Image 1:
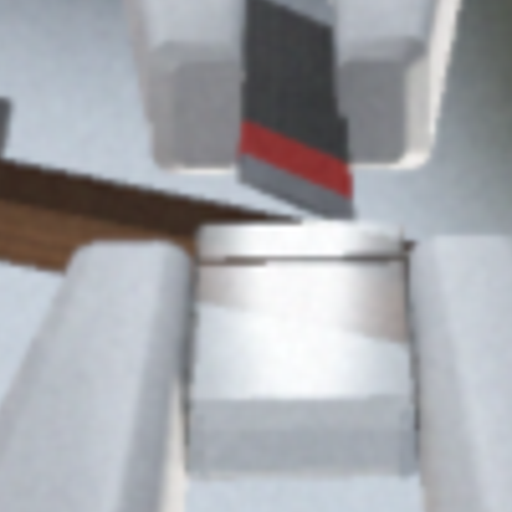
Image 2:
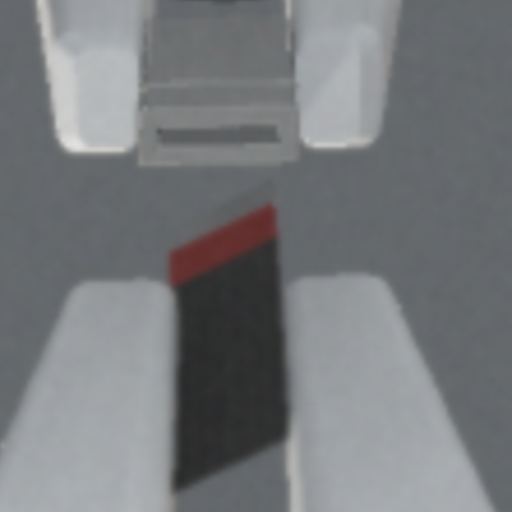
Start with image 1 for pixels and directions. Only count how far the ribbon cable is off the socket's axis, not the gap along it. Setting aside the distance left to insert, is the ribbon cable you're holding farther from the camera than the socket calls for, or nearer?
Farther

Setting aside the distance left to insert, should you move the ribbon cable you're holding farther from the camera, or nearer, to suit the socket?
Nearer

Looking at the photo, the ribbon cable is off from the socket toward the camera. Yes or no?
No
